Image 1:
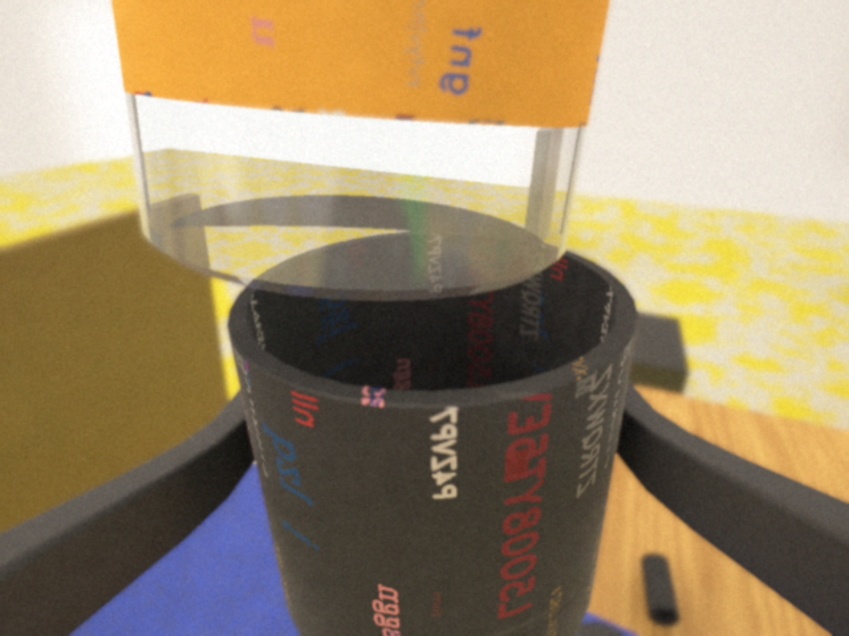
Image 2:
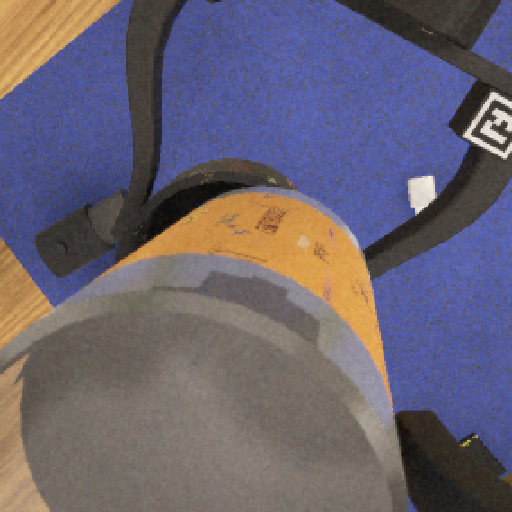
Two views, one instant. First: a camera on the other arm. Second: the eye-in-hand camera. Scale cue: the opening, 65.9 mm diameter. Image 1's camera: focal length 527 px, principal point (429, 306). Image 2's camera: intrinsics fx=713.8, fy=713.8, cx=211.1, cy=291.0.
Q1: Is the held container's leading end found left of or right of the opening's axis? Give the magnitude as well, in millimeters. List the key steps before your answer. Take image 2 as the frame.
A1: Leading end at (263, 290), opening at (223, 284)
Gap along the axis ≈ 13.6 mm
Pushed straight in, it lands at (263, 280)
Its miss has a component of 39.7 px right
Scale that way ≈ 3.12 px/mm
Offset = 39.7 / 3.12 = 12.7 mm
Answer: Right, 12.7 mm

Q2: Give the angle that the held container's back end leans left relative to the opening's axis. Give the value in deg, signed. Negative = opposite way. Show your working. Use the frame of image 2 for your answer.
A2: Leading end at (263, 290)
50 mm back along its center line: (241, 342)
If it were straight, that would be at (265, 342)
The difference has a component of 23.7 px left
At about 4.28 px/mm, that's 23.7 / 4.28 = 5.5 mm
Its back end leans asin(5.5 / 50) = 6° that way, so its leading end points right
Answer: 6

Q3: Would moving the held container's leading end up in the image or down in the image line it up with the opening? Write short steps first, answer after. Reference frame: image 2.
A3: Leading end at (263, 290), opening at (223, 284)
Gap along the axis ≈ 13.6 mm
Pushed straight in, it lands at (263, 280)
Its miss has a component of 5.0 px up in the image
Scale that way ≈ 3.03 px/mm
Offset = 5.0 / 3.03 = 1.7 mm
Answer: Down
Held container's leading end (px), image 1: (364, 231)
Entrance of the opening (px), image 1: (431, 288)
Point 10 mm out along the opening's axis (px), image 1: (430, 237)
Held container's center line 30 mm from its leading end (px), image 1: (370, 22)
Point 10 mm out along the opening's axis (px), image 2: (221, 292)
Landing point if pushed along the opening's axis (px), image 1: (370, 307)

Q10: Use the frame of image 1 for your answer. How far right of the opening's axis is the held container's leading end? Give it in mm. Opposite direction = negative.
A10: -11.0

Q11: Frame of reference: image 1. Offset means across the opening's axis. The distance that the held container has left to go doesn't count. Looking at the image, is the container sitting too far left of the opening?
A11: Yes
